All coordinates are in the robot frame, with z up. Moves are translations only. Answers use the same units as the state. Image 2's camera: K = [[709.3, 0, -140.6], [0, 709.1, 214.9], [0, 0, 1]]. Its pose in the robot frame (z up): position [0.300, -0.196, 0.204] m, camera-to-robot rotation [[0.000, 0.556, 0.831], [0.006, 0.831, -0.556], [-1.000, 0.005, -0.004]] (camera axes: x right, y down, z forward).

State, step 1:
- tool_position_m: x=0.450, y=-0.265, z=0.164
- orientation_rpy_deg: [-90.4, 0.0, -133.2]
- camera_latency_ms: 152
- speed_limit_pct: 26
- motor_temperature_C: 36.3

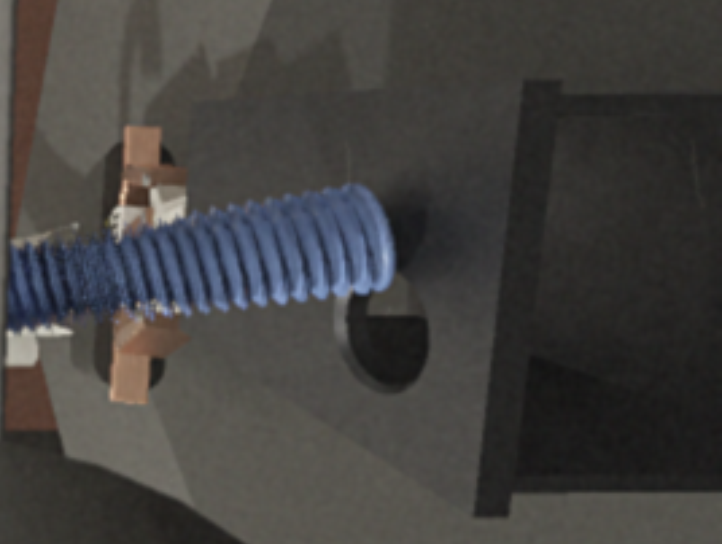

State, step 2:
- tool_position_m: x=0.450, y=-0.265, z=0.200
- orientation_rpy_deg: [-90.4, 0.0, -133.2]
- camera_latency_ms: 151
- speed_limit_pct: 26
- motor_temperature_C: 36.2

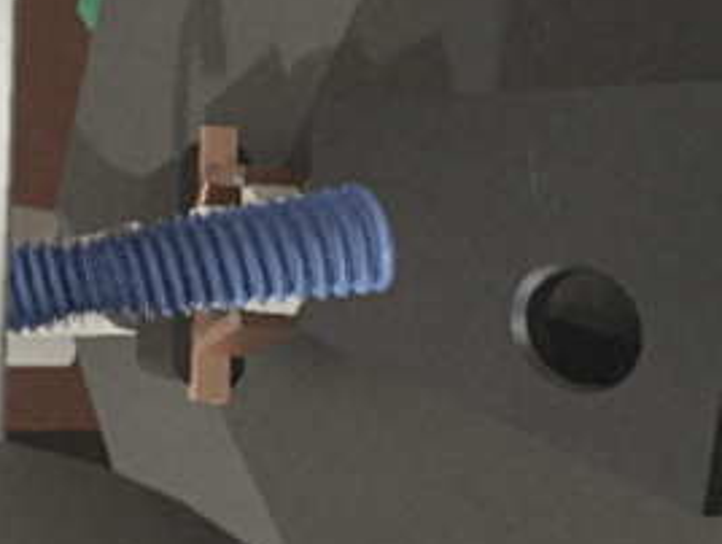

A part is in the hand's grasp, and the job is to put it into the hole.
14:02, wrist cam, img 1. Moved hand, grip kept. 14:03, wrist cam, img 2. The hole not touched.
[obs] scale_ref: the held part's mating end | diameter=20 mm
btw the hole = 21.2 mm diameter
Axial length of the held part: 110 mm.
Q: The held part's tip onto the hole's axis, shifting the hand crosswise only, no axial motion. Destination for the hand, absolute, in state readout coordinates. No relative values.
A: x=0.462, y=-0.253, z=0.200
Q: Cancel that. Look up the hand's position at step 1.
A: x=0.450, y=-0.265, z=0.164
